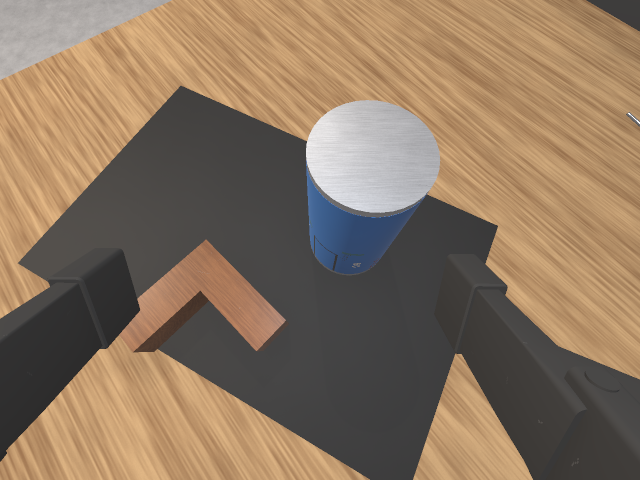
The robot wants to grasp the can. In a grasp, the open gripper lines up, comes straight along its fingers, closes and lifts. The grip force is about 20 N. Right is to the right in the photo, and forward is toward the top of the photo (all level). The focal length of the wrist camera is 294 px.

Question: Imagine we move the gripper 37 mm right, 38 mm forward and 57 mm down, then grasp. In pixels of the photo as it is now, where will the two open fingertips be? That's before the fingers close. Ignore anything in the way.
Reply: (271, 237) and (455, 240)

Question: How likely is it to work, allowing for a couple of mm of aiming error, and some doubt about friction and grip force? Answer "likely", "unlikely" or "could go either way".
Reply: unlikely

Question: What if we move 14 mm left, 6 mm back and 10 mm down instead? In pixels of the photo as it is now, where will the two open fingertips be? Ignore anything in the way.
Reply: (105, 304) and (392, 308)

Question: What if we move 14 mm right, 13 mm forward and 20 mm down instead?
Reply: (202, 260) and (450, 264)
